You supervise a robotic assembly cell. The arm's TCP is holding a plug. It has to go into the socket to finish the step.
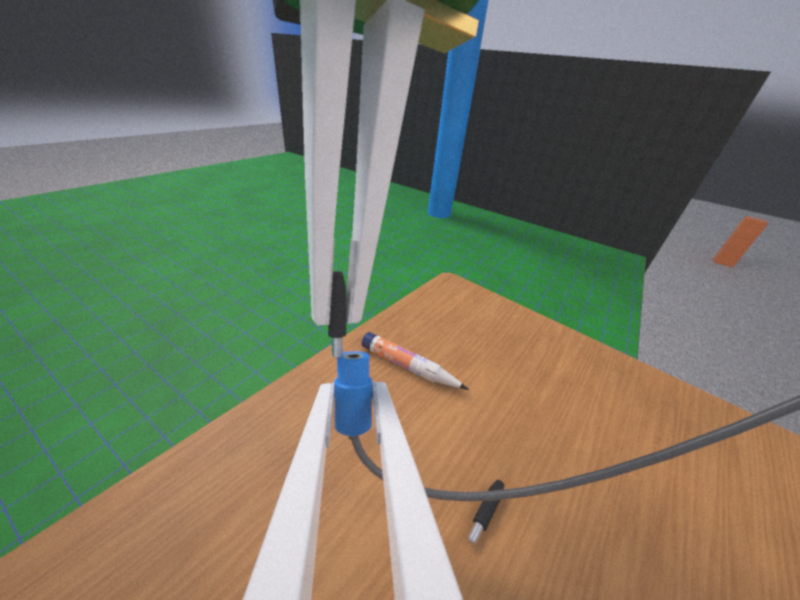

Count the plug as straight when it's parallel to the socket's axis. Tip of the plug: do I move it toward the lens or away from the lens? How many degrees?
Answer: Toward the lens, 4°
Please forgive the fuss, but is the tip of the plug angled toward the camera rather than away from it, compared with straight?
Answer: No
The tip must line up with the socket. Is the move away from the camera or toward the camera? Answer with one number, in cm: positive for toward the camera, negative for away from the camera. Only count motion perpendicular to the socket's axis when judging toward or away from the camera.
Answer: -0.07
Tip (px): [337, 356]
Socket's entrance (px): [353, 356]
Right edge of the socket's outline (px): [359, 355]
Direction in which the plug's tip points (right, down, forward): [-0.03, 0.97, 0.22]
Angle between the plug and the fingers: 8 deg
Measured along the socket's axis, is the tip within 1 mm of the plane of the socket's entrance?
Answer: Yes
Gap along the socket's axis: 0.03 cm
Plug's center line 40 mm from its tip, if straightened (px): [337, 274]
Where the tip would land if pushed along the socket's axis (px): [337, 357]
